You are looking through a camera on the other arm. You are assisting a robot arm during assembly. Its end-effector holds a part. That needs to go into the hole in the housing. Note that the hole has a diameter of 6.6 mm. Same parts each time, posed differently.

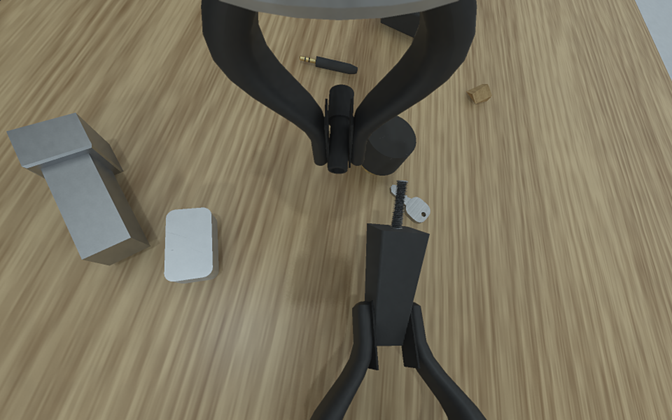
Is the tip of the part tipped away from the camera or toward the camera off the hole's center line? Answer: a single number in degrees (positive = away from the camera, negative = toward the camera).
-15.5
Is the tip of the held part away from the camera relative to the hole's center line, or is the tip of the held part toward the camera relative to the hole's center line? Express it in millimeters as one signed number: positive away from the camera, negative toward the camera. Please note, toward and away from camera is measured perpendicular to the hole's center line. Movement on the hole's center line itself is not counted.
10.6
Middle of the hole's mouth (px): x=337, y=170

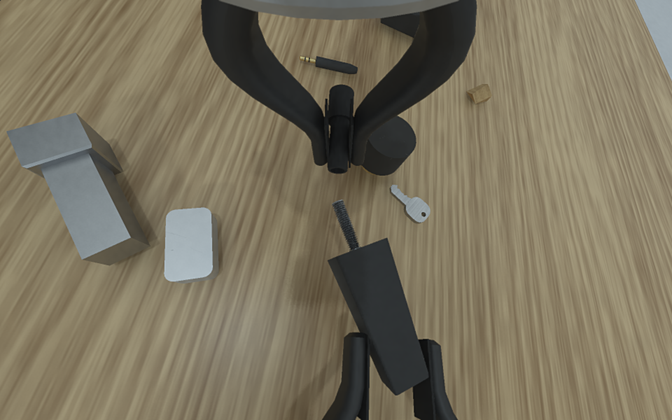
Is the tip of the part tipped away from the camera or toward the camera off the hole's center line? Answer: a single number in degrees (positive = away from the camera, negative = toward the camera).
-0.6
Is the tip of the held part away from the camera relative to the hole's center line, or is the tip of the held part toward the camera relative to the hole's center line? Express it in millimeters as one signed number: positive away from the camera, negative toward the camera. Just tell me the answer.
4.1
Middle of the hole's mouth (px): x=337, y=170

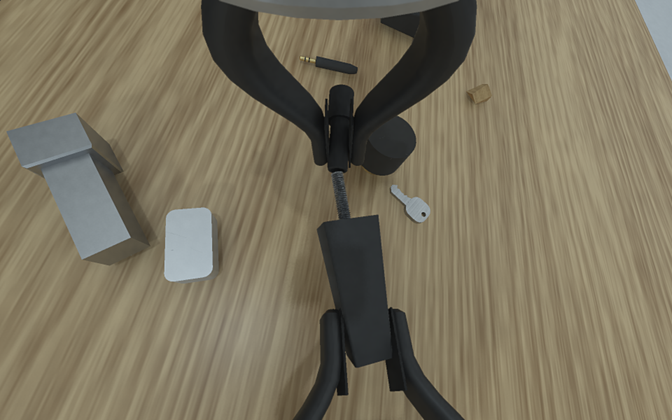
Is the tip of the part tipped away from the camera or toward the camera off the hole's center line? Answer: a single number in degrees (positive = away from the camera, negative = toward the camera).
-1.4
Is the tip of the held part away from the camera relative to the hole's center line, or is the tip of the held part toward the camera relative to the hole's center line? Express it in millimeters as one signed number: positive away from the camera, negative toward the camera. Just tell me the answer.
1.6
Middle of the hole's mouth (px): x=337, y=170

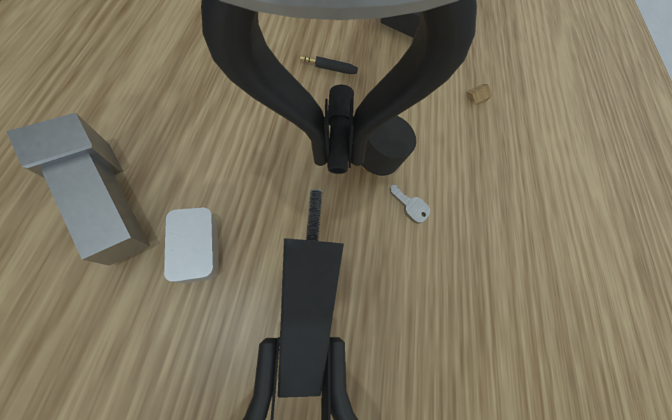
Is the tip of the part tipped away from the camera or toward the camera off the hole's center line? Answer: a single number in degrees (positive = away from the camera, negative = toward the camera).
-0.2
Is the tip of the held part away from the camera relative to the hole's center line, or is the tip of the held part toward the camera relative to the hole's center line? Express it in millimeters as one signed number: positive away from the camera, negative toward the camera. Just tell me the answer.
0.7
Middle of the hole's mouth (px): x=337, y=170

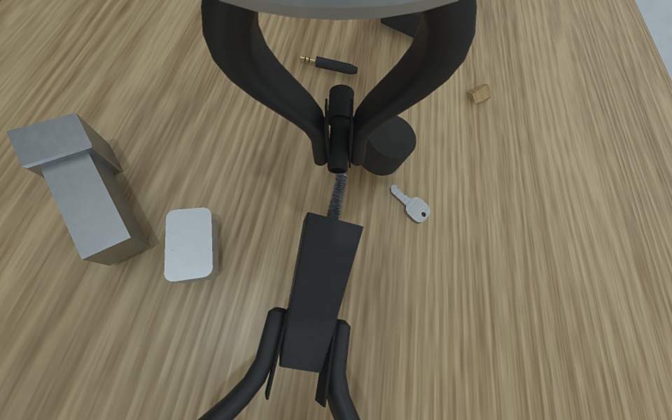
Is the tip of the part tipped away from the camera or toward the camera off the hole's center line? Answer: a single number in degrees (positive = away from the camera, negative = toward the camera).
2.8
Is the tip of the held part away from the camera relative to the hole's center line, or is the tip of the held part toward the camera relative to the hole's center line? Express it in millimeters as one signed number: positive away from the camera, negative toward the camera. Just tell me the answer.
2.1
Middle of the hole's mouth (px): x=337, y=170
